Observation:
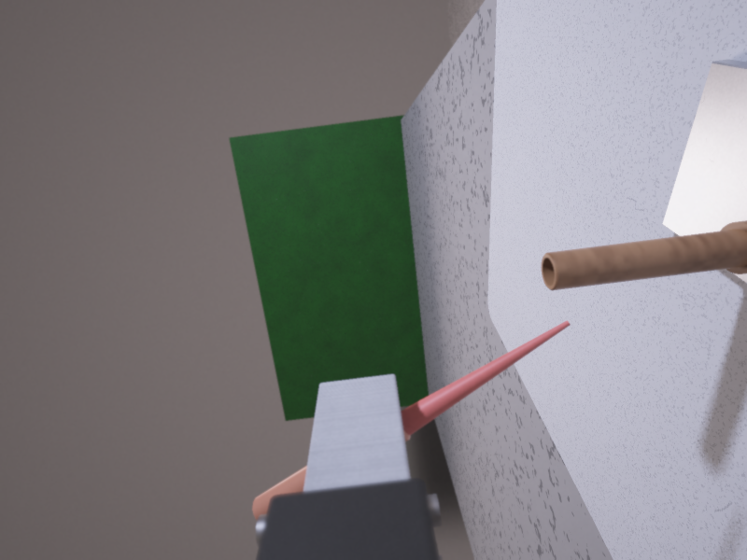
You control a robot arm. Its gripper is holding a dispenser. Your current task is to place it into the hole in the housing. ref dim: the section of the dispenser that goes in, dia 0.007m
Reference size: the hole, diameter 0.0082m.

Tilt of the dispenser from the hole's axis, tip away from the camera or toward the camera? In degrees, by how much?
Toward, 15°
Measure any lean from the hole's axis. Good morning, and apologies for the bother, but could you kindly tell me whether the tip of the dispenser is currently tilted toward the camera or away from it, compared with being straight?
Toward
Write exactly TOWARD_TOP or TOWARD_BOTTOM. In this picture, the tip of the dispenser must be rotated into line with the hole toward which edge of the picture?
TOWARD_BOTTOM
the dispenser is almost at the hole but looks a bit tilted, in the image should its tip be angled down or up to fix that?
its tip should be angled down.
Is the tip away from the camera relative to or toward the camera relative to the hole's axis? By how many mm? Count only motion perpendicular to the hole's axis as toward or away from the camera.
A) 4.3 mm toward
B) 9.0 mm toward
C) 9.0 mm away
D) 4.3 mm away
B
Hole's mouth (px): x=548, y=271
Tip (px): x=568, y=322
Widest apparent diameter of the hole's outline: 29 px
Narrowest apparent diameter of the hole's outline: 12 px
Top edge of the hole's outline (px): x=545, y=257
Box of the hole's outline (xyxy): [542, 257, 554, 285]
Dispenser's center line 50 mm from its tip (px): x=411, y=419
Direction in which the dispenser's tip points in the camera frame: [0.80, -0.57, -0.19]
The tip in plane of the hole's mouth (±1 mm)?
Yes
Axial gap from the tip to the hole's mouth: 0.5 mm
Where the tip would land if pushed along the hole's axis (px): x=570, y=322
